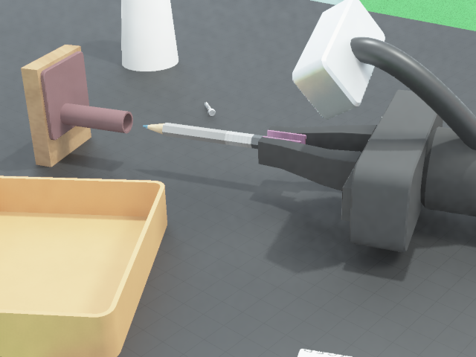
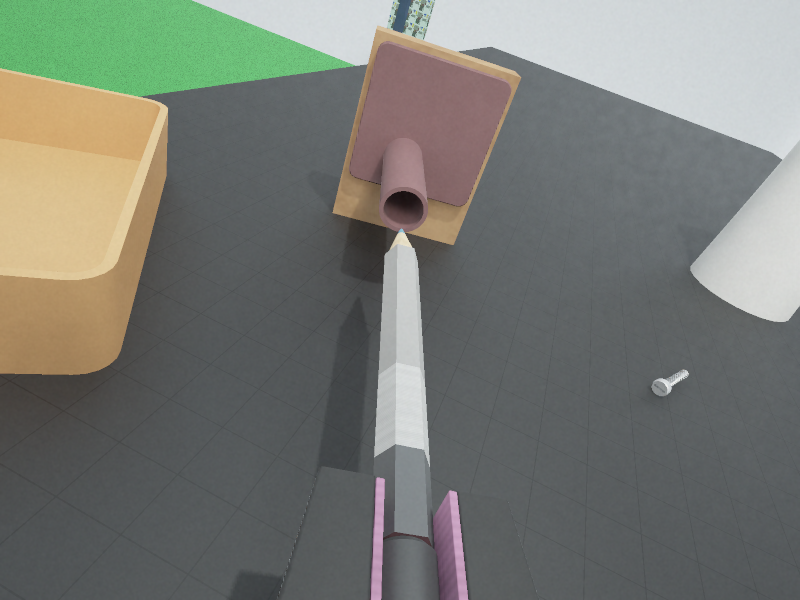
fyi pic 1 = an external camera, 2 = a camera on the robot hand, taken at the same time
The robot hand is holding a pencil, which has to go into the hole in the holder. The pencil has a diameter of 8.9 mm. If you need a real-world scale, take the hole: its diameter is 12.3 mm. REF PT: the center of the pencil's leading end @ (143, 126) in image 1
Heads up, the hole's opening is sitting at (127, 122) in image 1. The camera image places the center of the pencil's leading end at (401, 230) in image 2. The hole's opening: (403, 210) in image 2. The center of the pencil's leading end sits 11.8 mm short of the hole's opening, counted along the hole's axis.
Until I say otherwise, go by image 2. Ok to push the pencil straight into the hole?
Yes. It's lined up and straight, so slide it straight in.
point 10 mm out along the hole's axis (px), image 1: (140, 124)
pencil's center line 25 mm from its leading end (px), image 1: (176, 130)
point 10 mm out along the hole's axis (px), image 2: (403, 224)
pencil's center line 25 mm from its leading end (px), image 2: (401, 276)
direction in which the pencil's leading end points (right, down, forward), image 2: [0.00, -0.57, 0.82]
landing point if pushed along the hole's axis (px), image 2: (401, 212)
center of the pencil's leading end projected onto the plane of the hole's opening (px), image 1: (127, 123)
